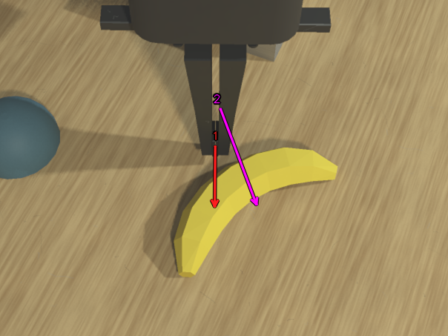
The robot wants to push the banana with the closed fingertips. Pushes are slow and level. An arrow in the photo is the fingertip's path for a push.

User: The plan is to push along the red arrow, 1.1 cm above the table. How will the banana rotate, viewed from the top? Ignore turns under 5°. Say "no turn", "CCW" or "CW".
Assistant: CCW

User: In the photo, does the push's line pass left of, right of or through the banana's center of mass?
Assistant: Left of it

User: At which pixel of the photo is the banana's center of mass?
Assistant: [244, 192]

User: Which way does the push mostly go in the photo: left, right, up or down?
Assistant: down

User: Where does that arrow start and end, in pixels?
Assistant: From [215, 146] to [214, 206]
